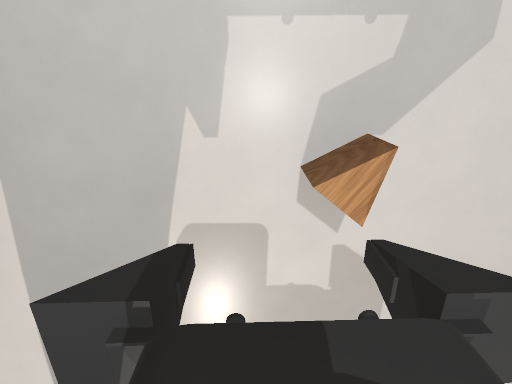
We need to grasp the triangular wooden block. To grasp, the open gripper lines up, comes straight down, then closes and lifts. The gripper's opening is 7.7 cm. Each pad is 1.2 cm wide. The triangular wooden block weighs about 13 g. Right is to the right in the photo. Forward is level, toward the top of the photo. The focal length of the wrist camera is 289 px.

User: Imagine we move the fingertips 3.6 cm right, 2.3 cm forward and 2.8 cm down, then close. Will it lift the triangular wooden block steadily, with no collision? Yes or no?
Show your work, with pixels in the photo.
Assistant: Open fingertips: (271, 185) and (419, 182)
Their height above the table: 1.9 cm
Way in: clear.
The fingers overlap it by 1.6 cm from their tips.
Width at the pads: 3.1 cm
Once gripped, the pads press on it about 10° from head-on.
Weight: about 13 g
Center of mass: (345, 176), 0.6 cm horizontally from the middle of where it's gripped
The pads can hold that.
Answer: Yes
